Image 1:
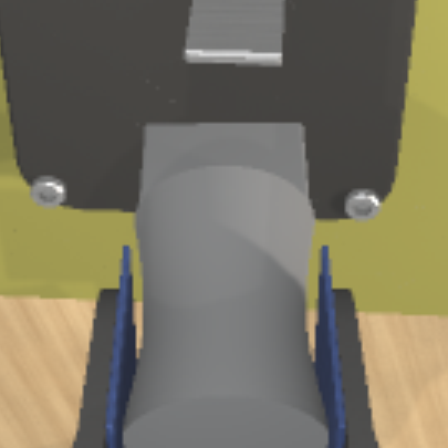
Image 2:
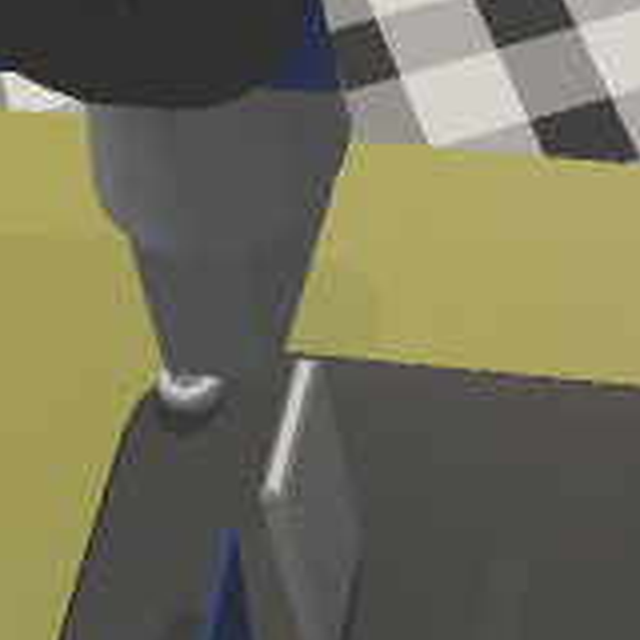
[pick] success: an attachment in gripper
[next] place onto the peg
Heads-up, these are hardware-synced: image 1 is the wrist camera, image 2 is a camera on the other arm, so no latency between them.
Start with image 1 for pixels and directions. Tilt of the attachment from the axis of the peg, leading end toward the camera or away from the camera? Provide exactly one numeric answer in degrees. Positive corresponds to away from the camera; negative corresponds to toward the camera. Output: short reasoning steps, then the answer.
Leading end at (224, 147)
30 mm back along its center line: (225, 331)
If it were straight, that would be at (205, 331)
The difference has a component of 1.8 px toward the camera
At about 6.61 px/mm, that's 1.8 / 6.61 = 0.3 mm
Its tail end leans asin(0.3 / 30) = 1° that way, so its leading end points away from the camera
Answer: 1

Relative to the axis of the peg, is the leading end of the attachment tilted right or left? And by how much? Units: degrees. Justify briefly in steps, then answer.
Leading end at (224, 147)
30 mm back along its center line: (225, 331)
If it were straight, that would be at (205, 331)
The difference has a component of 19.7 px right
At about 9.77 px/mm, that's 19.7 / 9.77 = 2.0 mm
Its tail end leans asin(2.0 / 30) = 4° that way, so its leading end points left
Answer: left, 4 deg
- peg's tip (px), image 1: (232, 59)
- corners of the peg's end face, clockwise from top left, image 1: (188, 55), (277, 58), (277, 64), (188, 61)
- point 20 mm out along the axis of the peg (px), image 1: (223, 154)
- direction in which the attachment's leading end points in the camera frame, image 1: [0.00, -0.65, 0.76]
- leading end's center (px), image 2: (252, 277)
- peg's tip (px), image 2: (289, 423)
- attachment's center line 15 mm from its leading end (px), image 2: (218, 125)
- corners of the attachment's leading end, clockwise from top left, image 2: (229, 175), (335, 185), (276, 386), (162, 375)
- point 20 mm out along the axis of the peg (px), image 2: (247, 265)
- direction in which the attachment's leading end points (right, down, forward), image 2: [0.01, 0.62, 0.79]
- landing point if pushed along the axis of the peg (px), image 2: (290, 423)
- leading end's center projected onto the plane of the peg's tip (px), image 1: (233, 60)
